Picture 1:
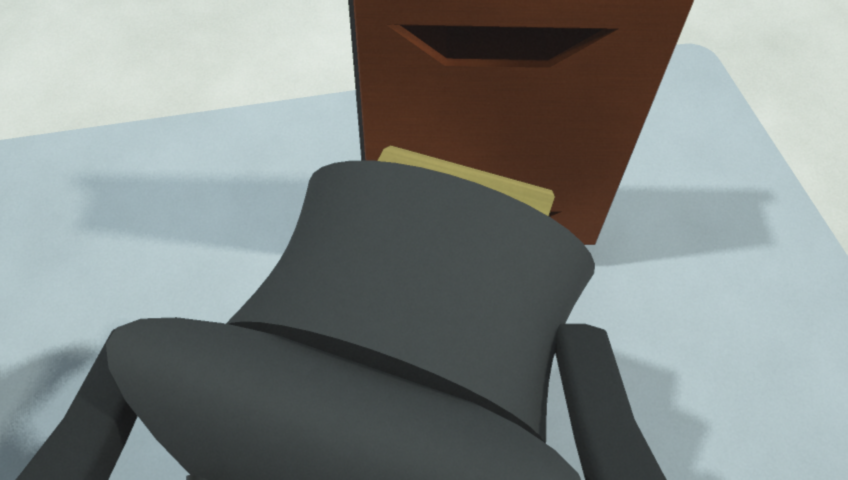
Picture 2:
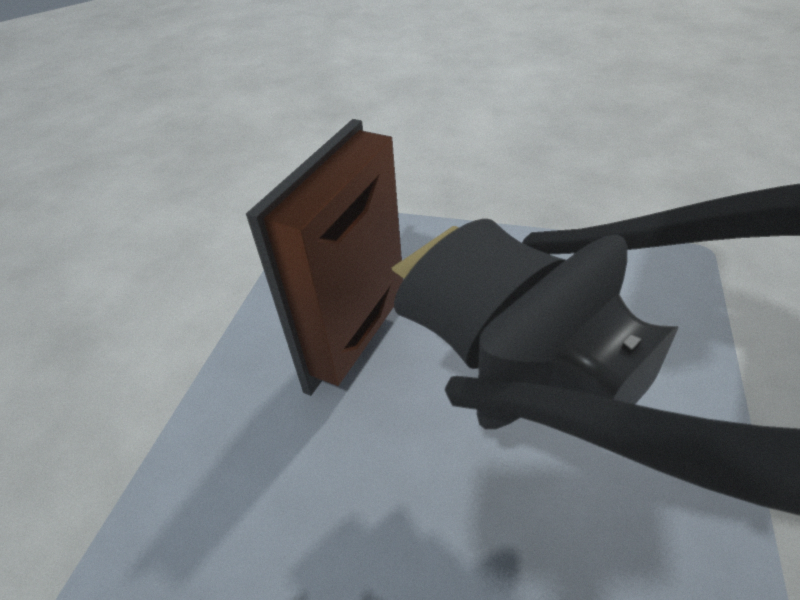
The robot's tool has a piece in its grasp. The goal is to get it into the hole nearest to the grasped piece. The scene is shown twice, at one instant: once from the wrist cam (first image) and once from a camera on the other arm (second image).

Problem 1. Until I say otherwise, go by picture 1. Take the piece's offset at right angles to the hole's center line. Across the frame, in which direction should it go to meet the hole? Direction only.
right
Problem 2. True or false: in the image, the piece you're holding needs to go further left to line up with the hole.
False
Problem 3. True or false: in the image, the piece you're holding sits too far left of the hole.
True
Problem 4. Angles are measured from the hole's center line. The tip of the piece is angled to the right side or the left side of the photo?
It is angled to the right side.
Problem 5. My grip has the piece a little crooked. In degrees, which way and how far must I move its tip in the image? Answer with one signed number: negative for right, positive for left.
20°
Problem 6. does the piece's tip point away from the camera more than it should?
yes
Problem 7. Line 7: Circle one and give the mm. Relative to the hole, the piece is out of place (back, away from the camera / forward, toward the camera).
Forward, toward the camera, 0.9 mm
